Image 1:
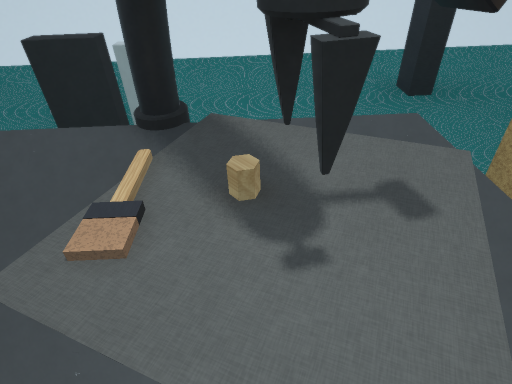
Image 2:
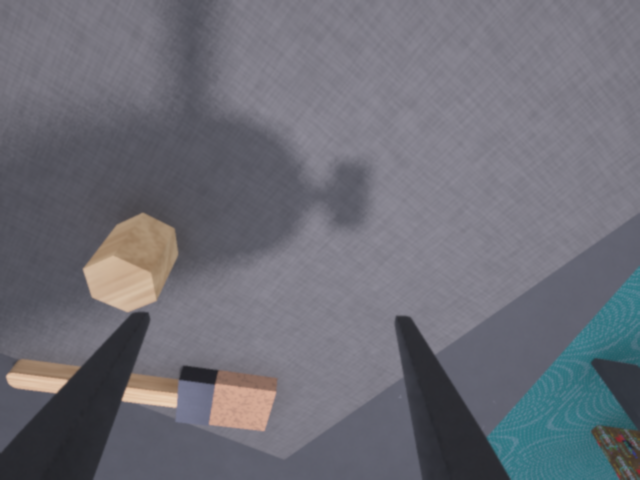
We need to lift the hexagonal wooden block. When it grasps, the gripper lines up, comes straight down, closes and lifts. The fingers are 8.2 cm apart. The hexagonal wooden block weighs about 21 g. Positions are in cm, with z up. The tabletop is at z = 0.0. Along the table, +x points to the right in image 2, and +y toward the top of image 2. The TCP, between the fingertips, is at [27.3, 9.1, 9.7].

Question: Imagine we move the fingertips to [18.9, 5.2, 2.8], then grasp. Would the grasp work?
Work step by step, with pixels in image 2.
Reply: Open fingertips: [51, 277] and [208, 279]
Their height above the table: 2.8 cm
Way in: clear.
The fingers overlap it by 1.2 cm from their tips.
Width at the pads: 3.2 cm
Once gripped, the pads press on it head-on.
Weight: about 21 g
Center of mass: [135, 261], 0.6 cm horizontally from the middle of where it's gripped
The pads can hold that.
Answer: Yes.

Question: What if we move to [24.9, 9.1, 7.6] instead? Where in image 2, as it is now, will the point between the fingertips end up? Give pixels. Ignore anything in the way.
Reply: [214, 279]

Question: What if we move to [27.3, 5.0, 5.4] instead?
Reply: [287, 314]
